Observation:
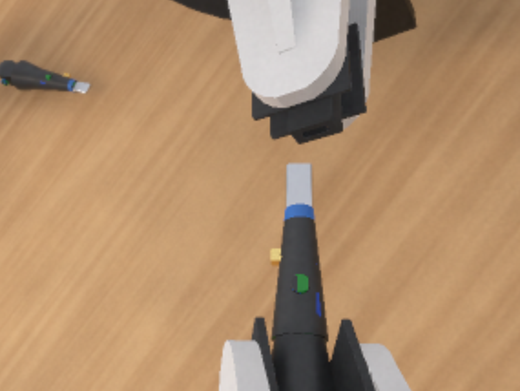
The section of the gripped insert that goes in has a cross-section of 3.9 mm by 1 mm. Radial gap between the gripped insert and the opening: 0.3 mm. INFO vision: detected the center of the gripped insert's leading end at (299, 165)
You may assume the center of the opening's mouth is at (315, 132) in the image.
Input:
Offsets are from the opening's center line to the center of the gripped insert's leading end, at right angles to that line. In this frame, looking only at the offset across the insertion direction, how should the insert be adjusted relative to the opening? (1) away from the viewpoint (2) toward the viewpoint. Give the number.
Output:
1
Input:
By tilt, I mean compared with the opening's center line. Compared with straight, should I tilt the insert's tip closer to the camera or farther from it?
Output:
Farther from the camera.
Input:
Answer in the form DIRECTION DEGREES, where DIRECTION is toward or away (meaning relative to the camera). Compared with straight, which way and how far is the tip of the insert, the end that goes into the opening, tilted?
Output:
toward 3
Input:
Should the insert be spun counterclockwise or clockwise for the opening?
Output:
Counterclockwise
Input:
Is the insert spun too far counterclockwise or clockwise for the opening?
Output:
Clockwise
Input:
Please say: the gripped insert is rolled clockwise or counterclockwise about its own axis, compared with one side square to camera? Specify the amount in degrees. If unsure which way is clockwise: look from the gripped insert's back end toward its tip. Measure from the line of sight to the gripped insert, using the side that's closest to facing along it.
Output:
Hard to tell from this view: somewhere between 23° clockwise and 9° counterclockwise. I'd look again from closer, or from another side.
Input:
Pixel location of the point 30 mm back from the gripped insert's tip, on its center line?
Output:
(299, 359)
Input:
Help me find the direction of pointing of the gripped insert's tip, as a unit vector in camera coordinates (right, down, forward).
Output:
[0.07, -0.94, 0.34]
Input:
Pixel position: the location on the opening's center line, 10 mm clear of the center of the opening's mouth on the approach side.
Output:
(317, 185)
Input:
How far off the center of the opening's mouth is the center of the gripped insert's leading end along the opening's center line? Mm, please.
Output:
10.0 mm
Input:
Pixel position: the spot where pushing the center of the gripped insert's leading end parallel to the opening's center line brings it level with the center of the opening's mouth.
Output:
(297, 110)
